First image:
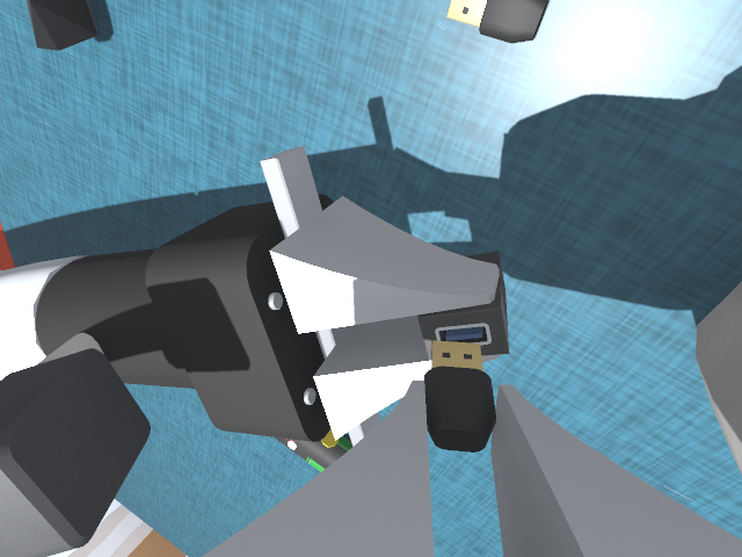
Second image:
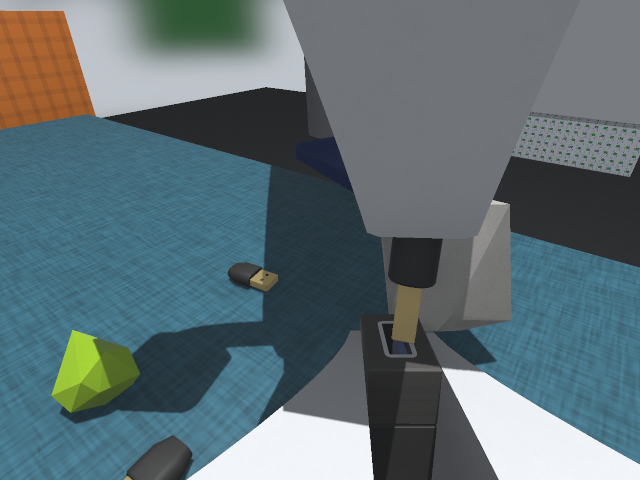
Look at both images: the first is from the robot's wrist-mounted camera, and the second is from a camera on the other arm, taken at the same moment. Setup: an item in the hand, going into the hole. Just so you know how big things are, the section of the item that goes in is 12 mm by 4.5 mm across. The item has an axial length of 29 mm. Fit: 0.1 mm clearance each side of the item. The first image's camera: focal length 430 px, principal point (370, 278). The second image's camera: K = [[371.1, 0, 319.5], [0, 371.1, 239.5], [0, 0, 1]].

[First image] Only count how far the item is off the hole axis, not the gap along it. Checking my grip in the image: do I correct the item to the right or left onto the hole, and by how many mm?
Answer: Right, 1.5 mm
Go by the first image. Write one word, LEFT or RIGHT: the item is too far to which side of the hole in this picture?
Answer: LEFT
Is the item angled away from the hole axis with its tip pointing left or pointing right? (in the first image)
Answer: Left
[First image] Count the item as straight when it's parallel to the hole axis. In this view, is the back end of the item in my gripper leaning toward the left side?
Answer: No
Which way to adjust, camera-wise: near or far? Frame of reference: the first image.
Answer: Near.
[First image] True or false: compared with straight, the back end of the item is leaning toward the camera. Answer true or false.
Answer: false
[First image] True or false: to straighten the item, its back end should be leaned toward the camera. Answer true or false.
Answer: true
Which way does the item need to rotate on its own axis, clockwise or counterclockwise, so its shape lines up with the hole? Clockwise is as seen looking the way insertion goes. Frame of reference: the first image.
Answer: Counterclockwise
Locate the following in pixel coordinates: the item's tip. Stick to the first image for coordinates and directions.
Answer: (455, 348)
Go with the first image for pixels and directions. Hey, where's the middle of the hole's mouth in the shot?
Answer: (462, 335)
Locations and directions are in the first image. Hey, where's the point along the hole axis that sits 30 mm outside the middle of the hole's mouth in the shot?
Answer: (454, 417)
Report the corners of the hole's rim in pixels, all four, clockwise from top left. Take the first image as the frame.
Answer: (438, 330), (485, 326), (488, 341), (441, 345)
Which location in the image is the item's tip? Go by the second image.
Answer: (404, 329)
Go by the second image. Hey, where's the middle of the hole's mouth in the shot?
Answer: (396, 337)
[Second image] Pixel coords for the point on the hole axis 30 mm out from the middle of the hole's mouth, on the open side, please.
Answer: (402, 203)
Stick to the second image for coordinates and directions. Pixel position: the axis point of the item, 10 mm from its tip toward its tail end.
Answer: (410, 284)
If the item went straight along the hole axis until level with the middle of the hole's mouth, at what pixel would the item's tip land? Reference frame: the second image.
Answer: (403, 342)
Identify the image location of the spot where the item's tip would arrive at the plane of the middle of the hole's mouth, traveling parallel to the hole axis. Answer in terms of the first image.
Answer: (456, 340)
